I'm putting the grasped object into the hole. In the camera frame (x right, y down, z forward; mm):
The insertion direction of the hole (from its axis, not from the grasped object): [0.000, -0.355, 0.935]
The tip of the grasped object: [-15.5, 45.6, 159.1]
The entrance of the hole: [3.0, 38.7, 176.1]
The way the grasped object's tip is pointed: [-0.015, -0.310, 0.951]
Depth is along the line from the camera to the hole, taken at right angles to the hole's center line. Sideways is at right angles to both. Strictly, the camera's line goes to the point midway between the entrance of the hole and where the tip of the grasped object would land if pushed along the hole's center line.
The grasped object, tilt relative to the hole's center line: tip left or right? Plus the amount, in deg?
1 degree left
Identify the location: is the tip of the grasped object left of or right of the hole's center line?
Left
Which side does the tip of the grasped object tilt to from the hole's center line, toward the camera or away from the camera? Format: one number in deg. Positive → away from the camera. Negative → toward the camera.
+3
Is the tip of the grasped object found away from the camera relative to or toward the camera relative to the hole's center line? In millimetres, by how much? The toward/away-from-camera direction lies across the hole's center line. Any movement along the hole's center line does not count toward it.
1.6 mm away
